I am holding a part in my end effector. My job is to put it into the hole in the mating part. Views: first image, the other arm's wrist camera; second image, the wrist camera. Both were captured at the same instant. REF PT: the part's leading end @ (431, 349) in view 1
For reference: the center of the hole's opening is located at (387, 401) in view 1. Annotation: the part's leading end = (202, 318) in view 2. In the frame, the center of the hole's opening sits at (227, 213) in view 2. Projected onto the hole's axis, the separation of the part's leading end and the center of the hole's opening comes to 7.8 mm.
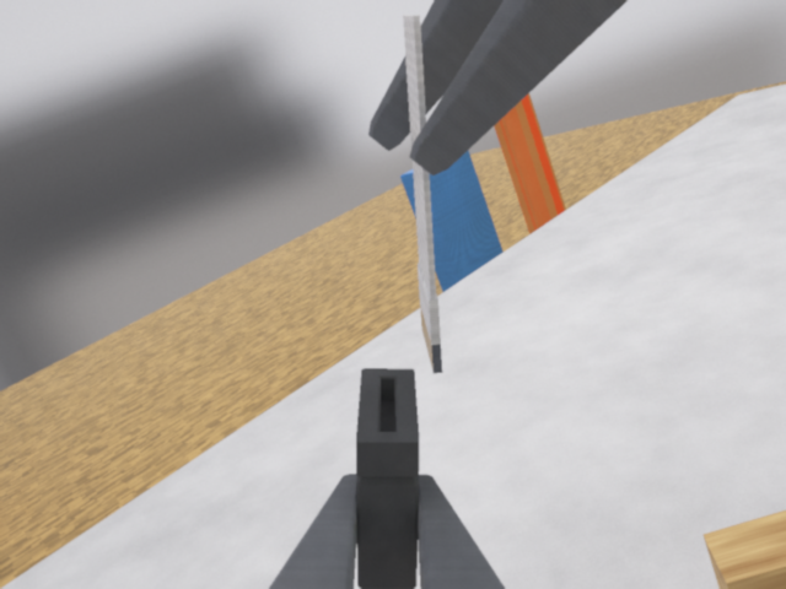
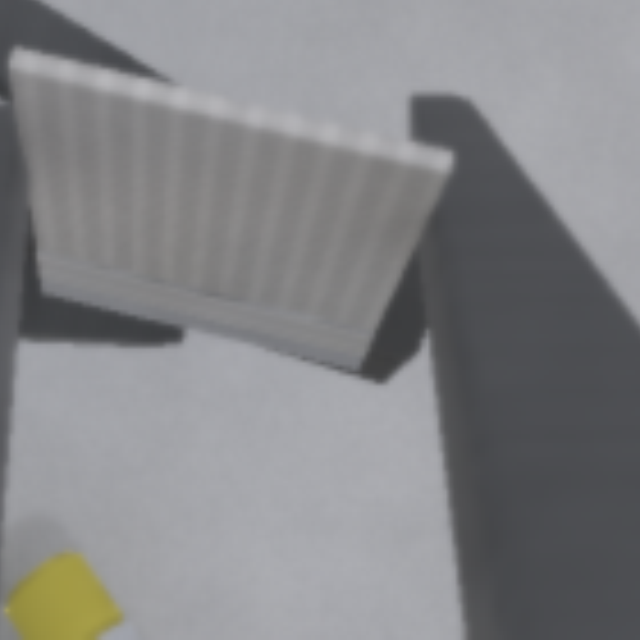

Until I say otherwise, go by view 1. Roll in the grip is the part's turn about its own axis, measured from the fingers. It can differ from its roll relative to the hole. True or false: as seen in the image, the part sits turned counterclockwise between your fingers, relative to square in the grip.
False
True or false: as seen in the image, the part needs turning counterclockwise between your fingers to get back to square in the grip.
True
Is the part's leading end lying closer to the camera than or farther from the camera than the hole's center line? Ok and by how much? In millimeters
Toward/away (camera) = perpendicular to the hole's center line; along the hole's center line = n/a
Farther, 1 mm
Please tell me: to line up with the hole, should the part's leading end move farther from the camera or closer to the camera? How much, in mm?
Closer, 1 mm
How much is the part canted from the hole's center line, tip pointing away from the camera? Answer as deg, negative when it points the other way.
+1
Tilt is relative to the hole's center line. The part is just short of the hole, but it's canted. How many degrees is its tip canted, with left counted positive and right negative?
-4°
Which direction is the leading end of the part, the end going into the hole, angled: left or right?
right
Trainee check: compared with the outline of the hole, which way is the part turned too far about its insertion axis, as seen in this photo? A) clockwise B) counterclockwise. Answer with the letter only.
B
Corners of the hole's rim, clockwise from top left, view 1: (380, 376), (395, 376), (396, 430), (379, 430)
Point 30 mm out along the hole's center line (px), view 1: (388, 189)
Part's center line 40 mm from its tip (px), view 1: (412, 43)
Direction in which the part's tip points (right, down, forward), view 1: [0.07, 0.94, 0.34]
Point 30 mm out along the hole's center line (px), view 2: (238, 126)
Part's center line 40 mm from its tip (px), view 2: (227, 130)
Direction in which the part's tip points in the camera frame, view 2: [-0.03, 0.40, 0.91]
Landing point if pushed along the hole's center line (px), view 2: (201, 332)
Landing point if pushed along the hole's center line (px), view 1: (430, 400)
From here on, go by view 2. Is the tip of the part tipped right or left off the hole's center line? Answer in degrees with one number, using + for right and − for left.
-1
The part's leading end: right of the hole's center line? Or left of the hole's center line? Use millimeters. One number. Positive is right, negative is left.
-1
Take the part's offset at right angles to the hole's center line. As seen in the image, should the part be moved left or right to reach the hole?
Right
